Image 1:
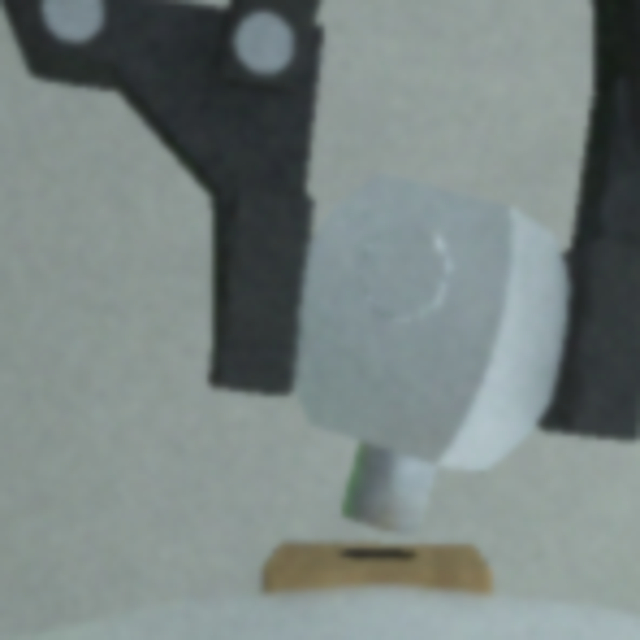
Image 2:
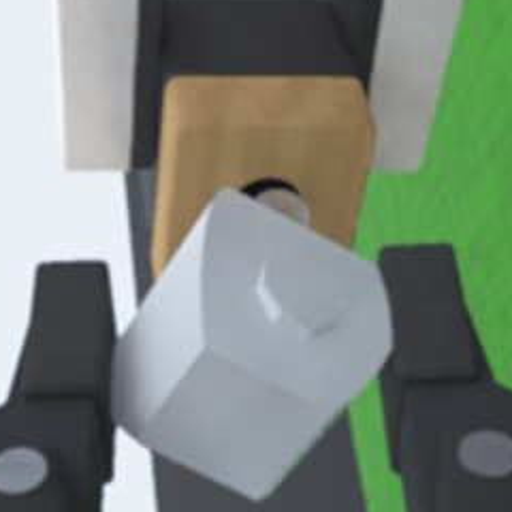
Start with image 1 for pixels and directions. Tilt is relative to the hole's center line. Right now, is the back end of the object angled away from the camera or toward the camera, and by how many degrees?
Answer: Toward the camera, 2 degrees

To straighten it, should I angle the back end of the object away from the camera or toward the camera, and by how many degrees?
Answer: Away from the camera, 2 degrees

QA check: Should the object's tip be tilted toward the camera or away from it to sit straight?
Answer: The tip should be tilted 2° toward the camera.

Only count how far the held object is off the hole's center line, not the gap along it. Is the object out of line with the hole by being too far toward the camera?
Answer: Yes

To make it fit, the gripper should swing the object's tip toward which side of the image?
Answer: Right
